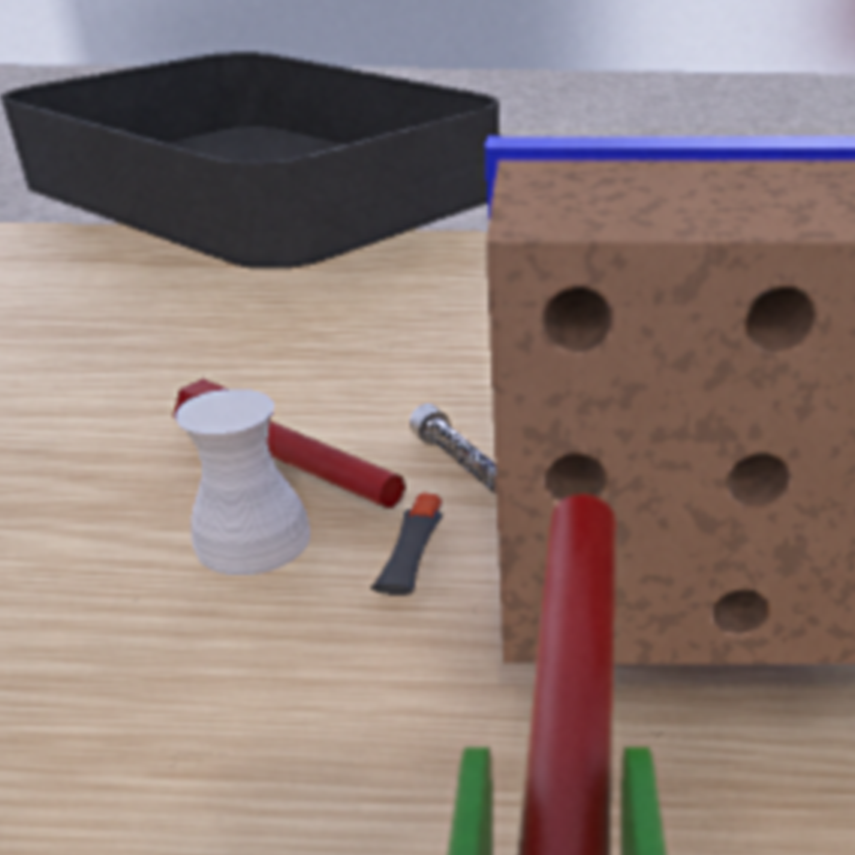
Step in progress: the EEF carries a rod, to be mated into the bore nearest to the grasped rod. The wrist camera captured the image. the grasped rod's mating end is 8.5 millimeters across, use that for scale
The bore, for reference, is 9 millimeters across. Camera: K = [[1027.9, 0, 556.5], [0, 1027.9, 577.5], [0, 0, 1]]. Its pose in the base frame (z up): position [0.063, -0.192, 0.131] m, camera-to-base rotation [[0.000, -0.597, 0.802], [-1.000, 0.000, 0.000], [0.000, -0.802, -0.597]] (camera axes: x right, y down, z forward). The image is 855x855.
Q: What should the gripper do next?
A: Swing the rod's back end 3 deg right and 3 deg toward the camera, pivoting on its tip. Shift the rod 1 mm left and 4 mm away from the camera. Then push it straight in.
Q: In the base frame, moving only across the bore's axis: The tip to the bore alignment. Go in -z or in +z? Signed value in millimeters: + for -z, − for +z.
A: 4
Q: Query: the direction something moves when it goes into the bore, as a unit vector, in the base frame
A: [1.00, 0.00, 0.00]
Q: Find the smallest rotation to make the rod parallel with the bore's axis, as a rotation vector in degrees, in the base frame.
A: [0, 3, 3]
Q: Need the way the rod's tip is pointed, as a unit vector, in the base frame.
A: [1.00, -0.05, 0.05]
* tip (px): [583, 521]
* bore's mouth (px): [575, 481]
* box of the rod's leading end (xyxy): [550, 494, 616, 547]
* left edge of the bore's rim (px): [544, 482]
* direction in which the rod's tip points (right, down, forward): [0.05, -0.63, 0.77]
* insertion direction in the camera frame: [0.00, -0.60, 0.80]
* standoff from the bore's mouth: 16 mm
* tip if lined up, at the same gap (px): [577, 545]
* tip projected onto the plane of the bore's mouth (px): [581, 458]
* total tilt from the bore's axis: 4 deg
